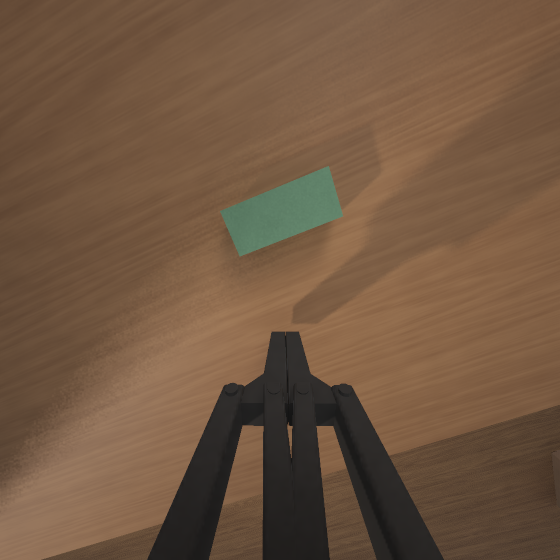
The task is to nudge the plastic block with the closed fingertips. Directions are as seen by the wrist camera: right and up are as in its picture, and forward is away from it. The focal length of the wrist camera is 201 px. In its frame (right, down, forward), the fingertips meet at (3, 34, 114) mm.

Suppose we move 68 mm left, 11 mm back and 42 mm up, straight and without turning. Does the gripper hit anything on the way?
No.

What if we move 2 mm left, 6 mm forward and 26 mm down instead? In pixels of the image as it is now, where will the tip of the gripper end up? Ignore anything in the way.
(281, 380)
